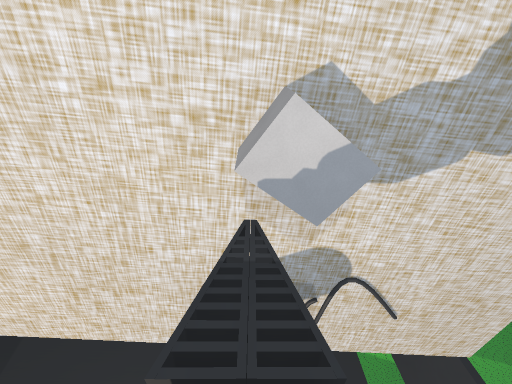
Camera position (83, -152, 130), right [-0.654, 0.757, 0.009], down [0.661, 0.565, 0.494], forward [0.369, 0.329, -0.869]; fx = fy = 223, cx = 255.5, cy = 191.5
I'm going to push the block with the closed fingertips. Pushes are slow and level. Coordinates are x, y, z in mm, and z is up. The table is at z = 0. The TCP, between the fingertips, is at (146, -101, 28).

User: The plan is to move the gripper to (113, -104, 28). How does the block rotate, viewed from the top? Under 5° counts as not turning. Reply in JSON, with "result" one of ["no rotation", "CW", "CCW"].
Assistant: {"result": "no rotation"}
